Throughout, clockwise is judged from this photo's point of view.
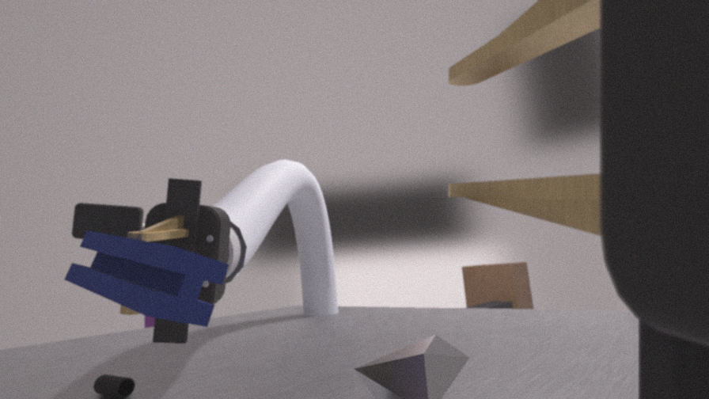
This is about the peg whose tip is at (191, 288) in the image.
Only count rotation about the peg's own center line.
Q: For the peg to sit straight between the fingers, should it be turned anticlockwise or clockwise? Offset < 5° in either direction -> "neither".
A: Anticlockwise
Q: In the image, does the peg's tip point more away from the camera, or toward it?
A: Toward
